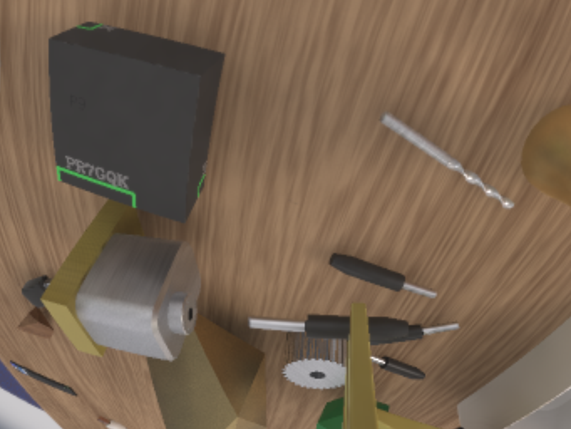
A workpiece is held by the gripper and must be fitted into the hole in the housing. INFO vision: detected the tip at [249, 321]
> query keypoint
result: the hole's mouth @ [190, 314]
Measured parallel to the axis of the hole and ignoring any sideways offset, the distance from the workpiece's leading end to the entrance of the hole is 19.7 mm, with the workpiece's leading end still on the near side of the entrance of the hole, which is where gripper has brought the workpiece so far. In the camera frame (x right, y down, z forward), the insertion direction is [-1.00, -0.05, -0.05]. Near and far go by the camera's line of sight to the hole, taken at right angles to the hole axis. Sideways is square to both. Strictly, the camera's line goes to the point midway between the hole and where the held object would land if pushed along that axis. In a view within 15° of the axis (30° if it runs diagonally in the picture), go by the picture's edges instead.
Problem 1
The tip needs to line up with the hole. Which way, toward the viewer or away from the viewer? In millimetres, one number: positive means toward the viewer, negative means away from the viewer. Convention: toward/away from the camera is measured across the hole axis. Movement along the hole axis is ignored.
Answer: -0.1
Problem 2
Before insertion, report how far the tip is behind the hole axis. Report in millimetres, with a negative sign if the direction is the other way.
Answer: -0.1
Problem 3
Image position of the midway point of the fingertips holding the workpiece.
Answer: [356, 314]
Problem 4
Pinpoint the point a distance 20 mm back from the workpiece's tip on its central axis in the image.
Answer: [313, 326]
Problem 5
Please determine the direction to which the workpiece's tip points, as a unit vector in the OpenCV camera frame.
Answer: [-1.00, -0.05, -0.05]
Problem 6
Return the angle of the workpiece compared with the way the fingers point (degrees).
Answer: 91
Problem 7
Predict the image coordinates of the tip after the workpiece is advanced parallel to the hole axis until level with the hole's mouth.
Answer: [190, 314]
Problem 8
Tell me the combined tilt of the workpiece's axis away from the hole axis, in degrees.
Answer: 0
